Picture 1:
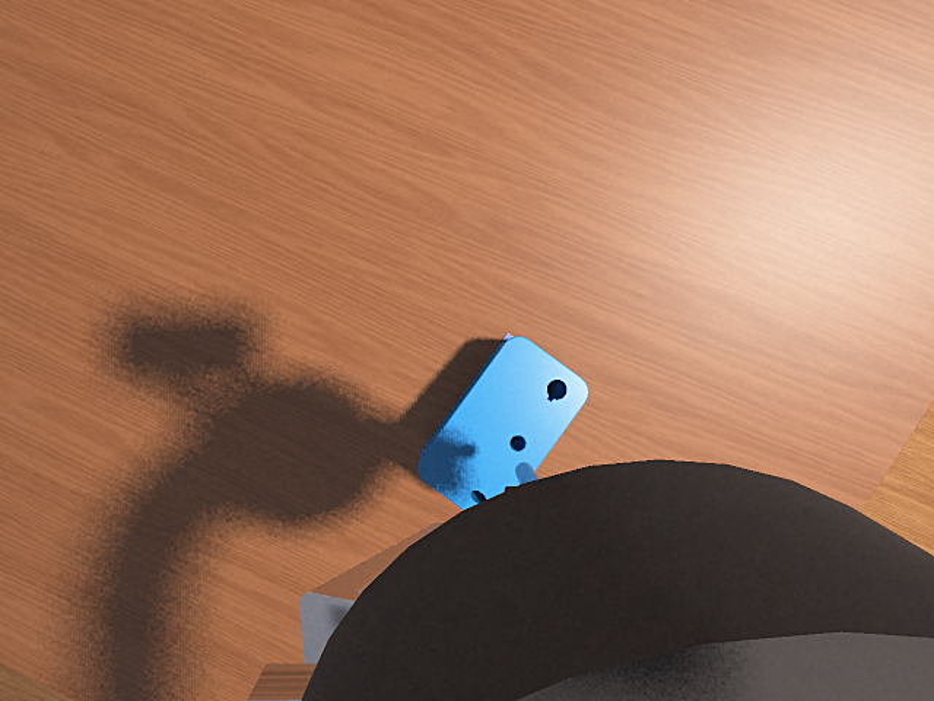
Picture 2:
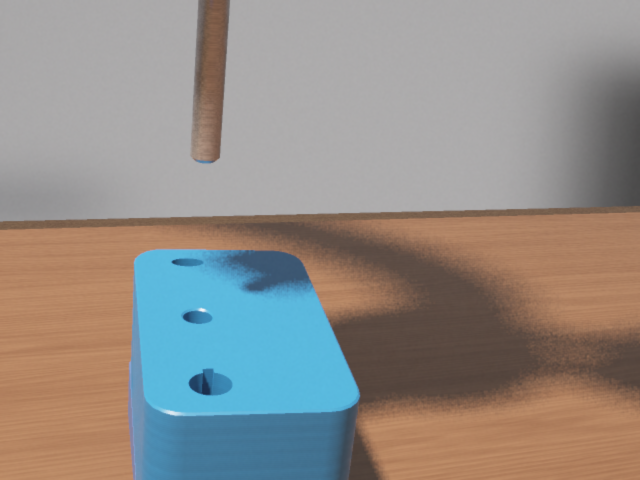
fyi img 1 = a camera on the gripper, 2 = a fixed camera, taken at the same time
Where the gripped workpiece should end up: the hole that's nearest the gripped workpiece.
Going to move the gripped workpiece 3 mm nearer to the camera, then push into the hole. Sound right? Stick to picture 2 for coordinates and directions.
Yes. It's already straight, so go ahead.
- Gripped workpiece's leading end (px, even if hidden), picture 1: x=523, y=470
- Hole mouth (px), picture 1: x=517, y=443
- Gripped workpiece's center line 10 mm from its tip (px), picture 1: x=527, y=478
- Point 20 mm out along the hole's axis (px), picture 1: x=523, y=454
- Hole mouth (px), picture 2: x=197, y=315
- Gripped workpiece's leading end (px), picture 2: x=204, y=160
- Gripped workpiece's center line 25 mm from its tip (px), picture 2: x=212, y=35
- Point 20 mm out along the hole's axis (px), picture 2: x=203, y=228
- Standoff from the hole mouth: 34 mm
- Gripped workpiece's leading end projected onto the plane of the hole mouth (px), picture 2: x=195, y=309
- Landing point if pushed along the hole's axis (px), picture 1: x=513, y=449
